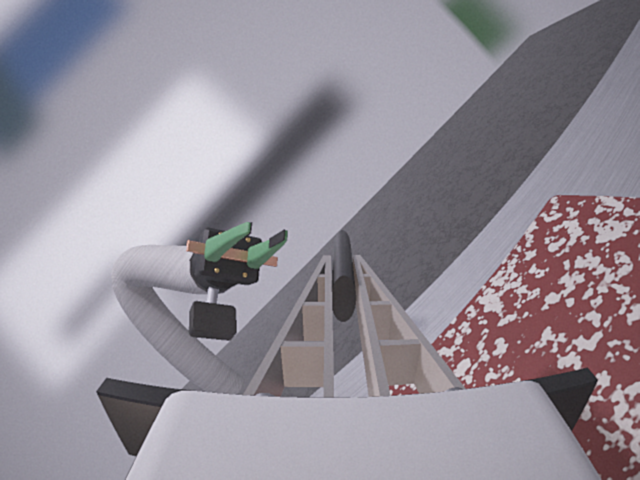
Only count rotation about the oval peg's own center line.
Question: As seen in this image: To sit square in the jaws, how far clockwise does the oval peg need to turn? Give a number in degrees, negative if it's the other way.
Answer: 0

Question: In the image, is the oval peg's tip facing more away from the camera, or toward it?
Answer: Away
